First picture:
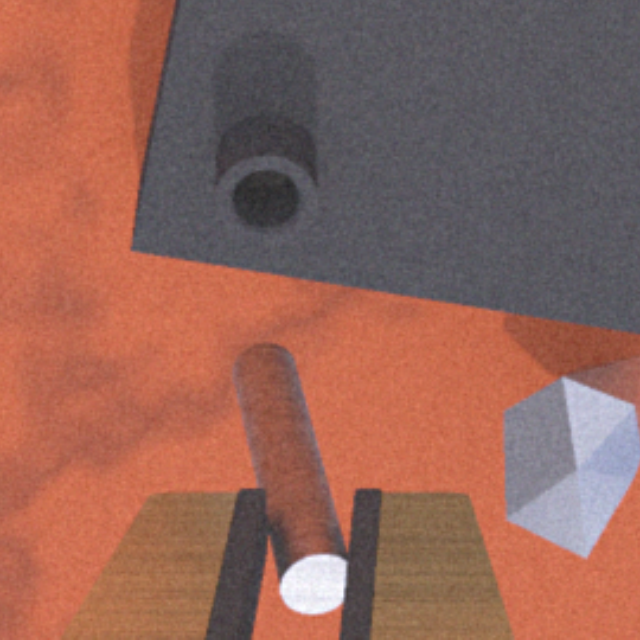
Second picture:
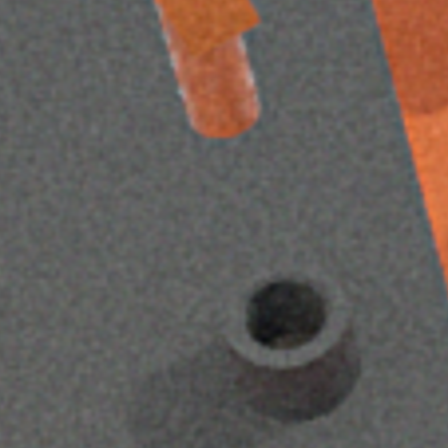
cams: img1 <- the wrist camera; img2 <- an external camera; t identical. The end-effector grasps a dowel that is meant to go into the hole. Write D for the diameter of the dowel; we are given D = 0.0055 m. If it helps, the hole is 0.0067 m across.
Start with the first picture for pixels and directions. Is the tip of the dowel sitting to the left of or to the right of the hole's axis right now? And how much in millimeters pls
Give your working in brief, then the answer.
Leading end at (264, 369), hole at (266, 201)
Gap along the axis ≈ 31.0 mm
Pushed straight in, it lands at (265, 191)
Its miss has a component of 0.8 px to the left
Scale that way ≈ 10.05 px/mm
Offset = 0.8 / 10.05 = 0.1 mm
Final answer: Left, 0.1 mm

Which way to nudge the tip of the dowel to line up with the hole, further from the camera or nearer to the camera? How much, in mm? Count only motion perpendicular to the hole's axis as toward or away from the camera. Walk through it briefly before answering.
The first picture: leading end at (264, 369), hole at (266, 201)
The second picture: leading end at (223, 110), hole at (284, 312)
Let g be the gap along the axis, d the offset away from the first picture's camera, and s the offset to the right in the first picture
s ≈ -0.1 mm
In the first picture it looks 14.4 mm out along the axis: 0.5 g + 0.87 d = 14.4
In the second picture it looks -1.1 mm across the axis (right is positive): 0.98 d - 0.2 s = -1.1
Solving: g = 30.8 mm, d = -1.1 mm
Final answer: Further, 1.1 mm

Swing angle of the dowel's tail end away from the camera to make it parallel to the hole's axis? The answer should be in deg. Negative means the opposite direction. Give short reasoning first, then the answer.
Leading end at (264, 369)
20 mm back along its center line: (300, 516)
If it were straight, that would be at (262, 518)
The difference has a component of 0.4 px further from the camera
At about 10.39 px/mm, that's 0.4 / 10.39 = 0.0 mm
Its tail end leans asin(0.0 / 20) = 0° that way
Final answer: 0

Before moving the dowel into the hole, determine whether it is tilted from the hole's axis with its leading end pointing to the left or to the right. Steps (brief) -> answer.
Leading end at (264, 369)
20 mm back along its center line: (300, 516)
If it were straight, that would be at (262, 518)
The difference has a component of 37.9 px to the right
At about 13.01 px/mm, that's 37.9 / 13.01 = 2.9 mm
Its tail end leans asin(2.9 / 20) = 8° that way, so its leading end points to the left
Final answer: Left
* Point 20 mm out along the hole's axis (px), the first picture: (265, 310)
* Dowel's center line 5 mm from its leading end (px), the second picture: (212, 67)
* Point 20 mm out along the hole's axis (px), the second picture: (254, 181)
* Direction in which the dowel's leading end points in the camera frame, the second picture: [0.08, 0.59, 0.80]
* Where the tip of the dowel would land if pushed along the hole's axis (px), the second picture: (272, 318)

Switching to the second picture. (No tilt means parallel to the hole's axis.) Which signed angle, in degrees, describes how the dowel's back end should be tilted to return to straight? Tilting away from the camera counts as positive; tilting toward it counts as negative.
-8°

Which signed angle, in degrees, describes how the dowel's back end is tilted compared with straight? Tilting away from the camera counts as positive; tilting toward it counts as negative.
+8°
